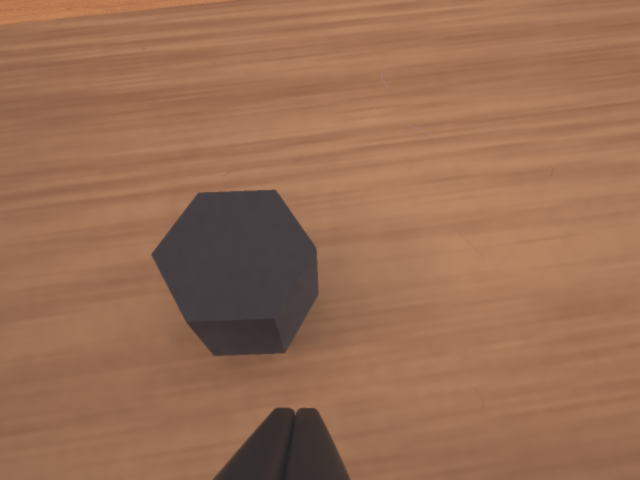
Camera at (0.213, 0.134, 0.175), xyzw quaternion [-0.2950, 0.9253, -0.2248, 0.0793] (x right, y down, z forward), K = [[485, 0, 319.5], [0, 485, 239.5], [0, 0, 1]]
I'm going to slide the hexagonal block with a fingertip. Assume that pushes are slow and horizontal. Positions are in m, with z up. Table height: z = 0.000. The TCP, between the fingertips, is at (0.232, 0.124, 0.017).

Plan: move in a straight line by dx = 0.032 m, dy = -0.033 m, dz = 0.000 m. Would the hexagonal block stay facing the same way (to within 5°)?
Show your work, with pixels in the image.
The push goes from (295, 420) to (279, 282).
In the image, it goes mostly up.
The center of mass is at (243, 276).
The push's line passes right of the center of mass.
Pushing up, right of the center of mass, turns it counterclockwise.
Answer: No
